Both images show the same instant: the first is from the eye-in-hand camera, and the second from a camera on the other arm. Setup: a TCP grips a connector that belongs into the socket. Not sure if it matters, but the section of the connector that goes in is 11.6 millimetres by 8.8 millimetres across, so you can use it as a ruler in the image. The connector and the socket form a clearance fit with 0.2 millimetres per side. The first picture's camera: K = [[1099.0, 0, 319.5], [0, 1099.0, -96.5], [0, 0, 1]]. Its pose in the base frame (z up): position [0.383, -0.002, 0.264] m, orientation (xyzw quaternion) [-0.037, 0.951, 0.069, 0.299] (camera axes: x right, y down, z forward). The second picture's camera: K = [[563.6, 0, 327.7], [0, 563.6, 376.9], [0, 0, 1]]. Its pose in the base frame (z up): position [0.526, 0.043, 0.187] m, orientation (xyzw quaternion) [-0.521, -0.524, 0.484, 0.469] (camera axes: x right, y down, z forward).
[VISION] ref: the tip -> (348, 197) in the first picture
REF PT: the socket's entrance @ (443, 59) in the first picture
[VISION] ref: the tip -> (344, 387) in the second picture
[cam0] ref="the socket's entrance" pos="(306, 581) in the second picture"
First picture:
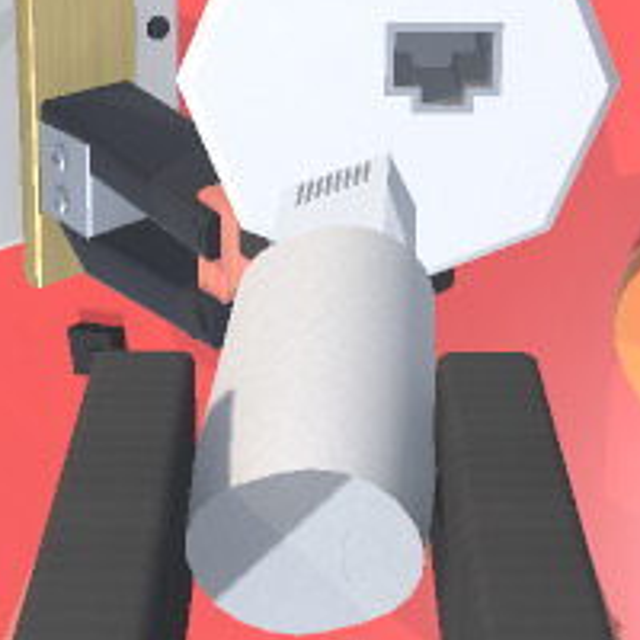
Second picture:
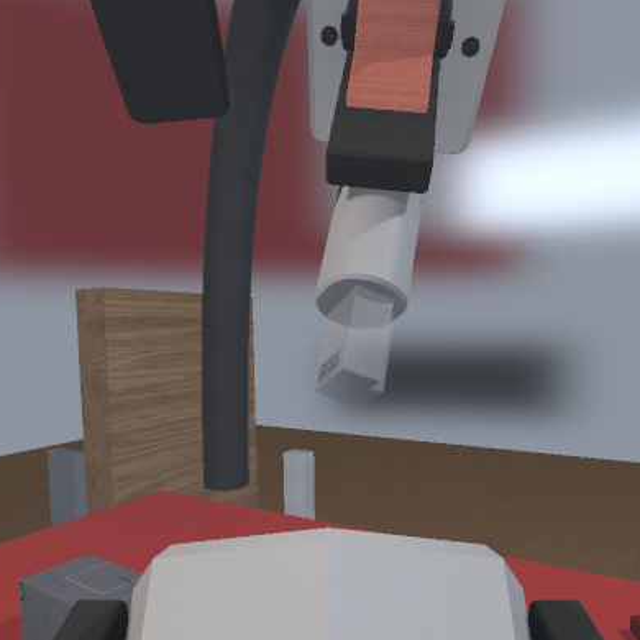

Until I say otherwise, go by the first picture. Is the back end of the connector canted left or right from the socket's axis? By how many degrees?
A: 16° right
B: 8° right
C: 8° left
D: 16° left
C
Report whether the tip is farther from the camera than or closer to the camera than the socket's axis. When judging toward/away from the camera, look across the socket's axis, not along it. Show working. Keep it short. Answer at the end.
The first picture: tip at (348, 197), socket at (443, 59)
The second picture: tip at (344, 387), socket at (306, 581)
Let g be the gap along the axis, d the offset away from the first picture's camera, and s the offset to the right in the first picture
s ≈ -13.1 mm
In the first picture it looks 9.4 mm out along the axis: 0.31 g + 0.94 d + 0.15 s = 9.4
In the second picture it looks 28.6 mm out along the axis: 0.99 g - 0.03 d - 0.17 s = 28.6
Solving: g = 26.7 mm, d = 3.3 mm
Answer: farther
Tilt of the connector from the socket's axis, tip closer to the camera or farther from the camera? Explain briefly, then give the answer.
If it were straight, the connector would be seen about 24° from end-on
It's seen about 34° from end-on
Its back end leans 34 - 24 = 10° farther from the camera, so its tip points closer to the camera
Answer: closer
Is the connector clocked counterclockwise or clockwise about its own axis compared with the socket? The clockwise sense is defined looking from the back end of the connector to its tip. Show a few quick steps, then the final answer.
Across its tip, its midline runs from (295, 215) to (403, 178)
Matched to the socket, that would run from (290, 193) to (408, 200)
So it's rolled about 25° counterclockwise
Answer: counterclockwise
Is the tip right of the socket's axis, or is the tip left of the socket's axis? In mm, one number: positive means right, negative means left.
-13.1
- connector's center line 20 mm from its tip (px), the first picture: (330, 338)
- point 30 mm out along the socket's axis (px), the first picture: (478, 152)
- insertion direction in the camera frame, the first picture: [0.00, -0.15, 0.99]
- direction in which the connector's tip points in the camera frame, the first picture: [0.10, -0.32, 0.94]
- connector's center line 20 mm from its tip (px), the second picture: (364, 281)
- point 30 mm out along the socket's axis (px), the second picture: (309, 404)
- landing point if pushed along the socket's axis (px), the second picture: (347, 564)
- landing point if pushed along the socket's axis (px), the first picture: (343, 105)
